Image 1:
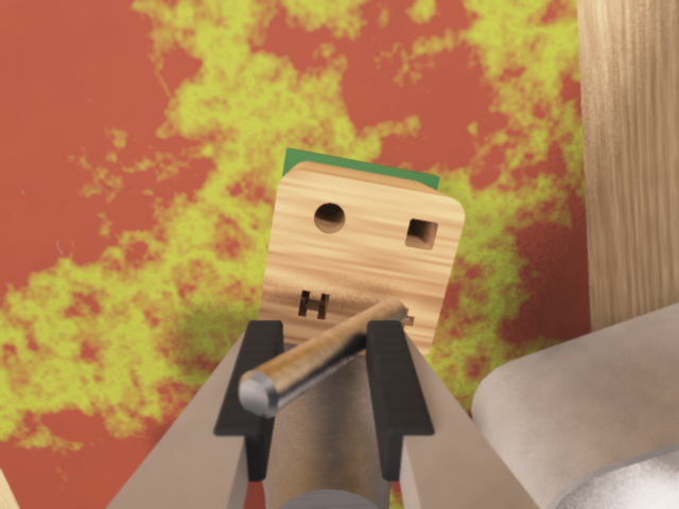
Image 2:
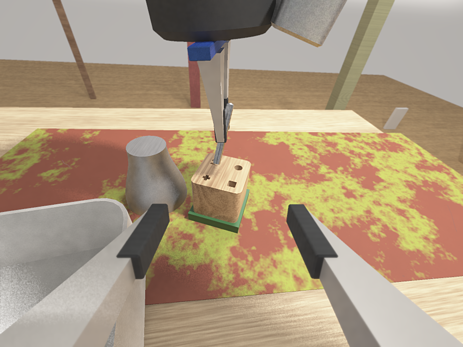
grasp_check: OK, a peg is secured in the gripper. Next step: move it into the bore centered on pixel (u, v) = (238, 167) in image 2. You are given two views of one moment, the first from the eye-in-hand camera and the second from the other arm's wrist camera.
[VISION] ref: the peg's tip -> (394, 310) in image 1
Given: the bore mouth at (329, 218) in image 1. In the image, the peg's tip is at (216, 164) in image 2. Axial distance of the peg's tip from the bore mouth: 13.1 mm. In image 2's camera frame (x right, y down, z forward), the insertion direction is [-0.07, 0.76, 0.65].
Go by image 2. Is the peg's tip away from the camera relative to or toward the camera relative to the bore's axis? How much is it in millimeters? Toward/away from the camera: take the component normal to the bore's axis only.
Toward, 14 mm

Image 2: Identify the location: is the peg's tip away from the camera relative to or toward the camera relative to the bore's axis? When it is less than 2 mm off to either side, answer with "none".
Toward

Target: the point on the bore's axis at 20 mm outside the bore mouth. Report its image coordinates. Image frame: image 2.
(240, 150)

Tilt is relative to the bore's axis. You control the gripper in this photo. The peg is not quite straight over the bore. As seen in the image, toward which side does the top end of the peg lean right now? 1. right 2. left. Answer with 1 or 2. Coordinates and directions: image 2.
1

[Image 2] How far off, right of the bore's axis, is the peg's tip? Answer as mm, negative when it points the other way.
-20

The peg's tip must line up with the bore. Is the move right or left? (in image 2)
Right

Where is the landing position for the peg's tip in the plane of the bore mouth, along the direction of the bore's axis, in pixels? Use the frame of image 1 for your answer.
(386, 291)

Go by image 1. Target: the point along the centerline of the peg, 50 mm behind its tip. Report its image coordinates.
(260, 393)

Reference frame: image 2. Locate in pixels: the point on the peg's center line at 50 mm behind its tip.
(229, 105)

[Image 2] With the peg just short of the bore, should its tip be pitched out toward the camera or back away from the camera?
Back away from the camera

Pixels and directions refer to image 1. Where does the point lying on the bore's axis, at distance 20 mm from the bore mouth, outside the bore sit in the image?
(330, 236)

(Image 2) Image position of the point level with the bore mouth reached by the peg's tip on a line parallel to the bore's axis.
(215, 175)

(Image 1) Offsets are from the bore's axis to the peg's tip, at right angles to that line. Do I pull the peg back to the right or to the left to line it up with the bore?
left
